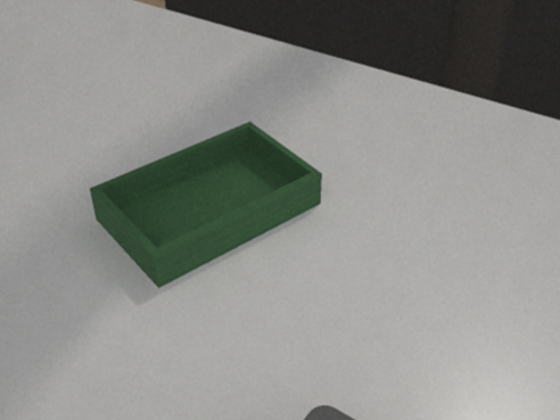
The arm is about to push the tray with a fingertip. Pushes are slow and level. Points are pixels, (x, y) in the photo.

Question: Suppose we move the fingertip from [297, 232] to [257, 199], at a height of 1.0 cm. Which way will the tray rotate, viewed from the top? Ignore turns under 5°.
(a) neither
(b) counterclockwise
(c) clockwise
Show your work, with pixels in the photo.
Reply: In the photo, it goes mostly left.
The center of mass is at [209, 201]. Projected to the push's height, it's at [209, 196].
The push's line passes above the center of mass.
Pushing left, above the center of mass, turns it counterclockwise.
Answer: b
